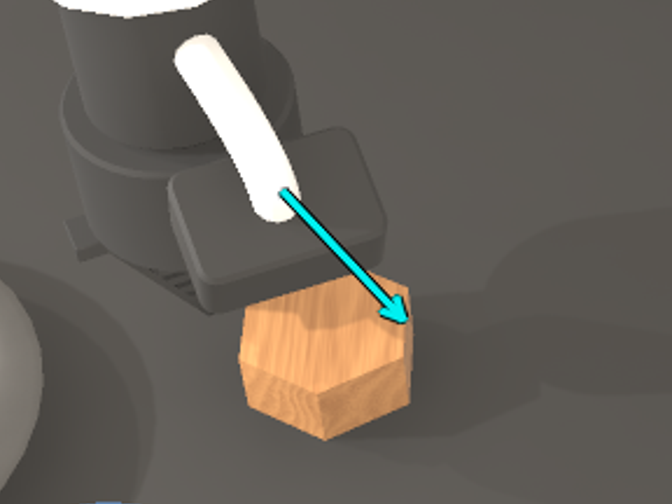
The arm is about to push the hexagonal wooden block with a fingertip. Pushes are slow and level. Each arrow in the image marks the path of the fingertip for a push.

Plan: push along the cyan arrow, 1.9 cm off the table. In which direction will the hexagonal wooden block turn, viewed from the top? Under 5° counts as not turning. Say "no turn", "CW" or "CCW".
CW
